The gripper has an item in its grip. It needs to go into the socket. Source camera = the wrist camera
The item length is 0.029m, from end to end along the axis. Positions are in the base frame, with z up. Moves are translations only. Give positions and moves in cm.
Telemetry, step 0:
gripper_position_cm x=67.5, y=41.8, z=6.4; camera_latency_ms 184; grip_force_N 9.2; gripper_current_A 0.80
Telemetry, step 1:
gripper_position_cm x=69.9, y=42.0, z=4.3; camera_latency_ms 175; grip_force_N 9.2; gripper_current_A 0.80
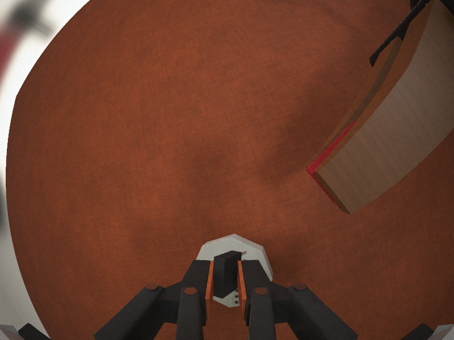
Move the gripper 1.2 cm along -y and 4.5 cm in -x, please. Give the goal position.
x=65.4, y=40.8, z=4.3

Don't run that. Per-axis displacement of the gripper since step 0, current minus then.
x=2.4, y=0.2, z=-2.1
